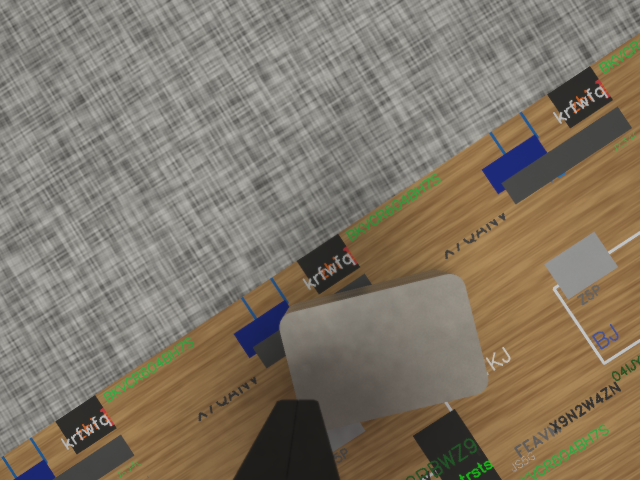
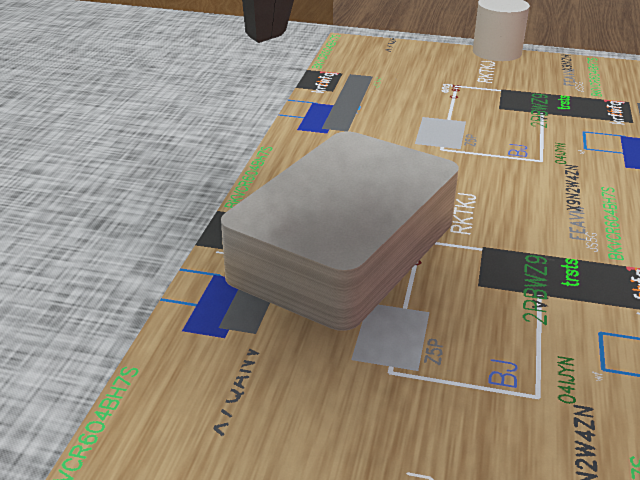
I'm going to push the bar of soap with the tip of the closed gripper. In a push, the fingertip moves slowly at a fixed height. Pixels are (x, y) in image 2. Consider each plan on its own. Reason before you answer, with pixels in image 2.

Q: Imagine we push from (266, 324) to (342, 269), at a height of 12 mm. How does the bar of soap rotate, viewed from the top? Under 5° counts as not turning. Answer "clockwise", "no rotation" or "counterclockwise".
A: Center of mass: (345, 220)
Looking along the push, its line passes 19 mm right of the center of mass.
Pushing on the right turns it counterclockwise.
Answer: counterclockwise

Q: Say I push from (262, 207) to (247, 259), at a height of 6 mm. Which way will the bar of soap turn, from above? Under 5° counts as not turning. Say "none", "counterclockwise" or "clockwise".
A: Center of mass: (345, 220)
Looking along the push, its line passes 35 mm right of the center of mass.
Pushing on the right turns it counterclockwise.
Answer: counterclockwise
